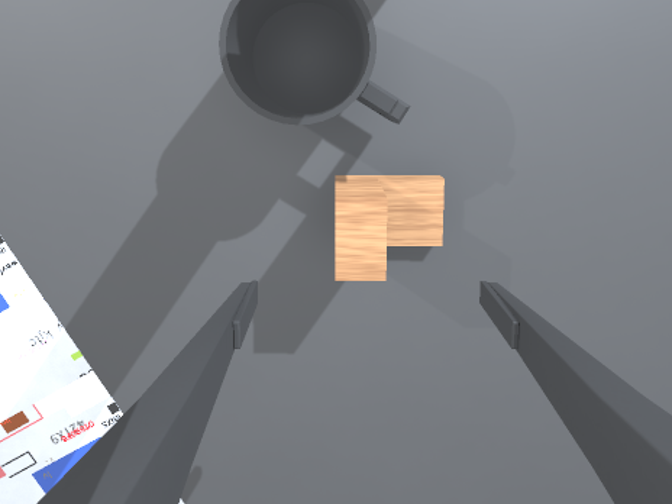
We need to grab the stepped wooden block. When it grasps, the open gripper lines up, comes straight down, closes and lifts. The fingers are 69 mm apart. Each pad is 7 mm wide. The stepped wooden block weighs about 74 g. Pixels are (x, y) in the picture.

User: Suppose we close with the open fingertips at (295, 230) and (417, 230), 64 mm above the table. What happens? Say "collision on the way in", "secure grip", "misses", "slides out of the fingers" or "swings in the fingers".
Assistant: secure grip
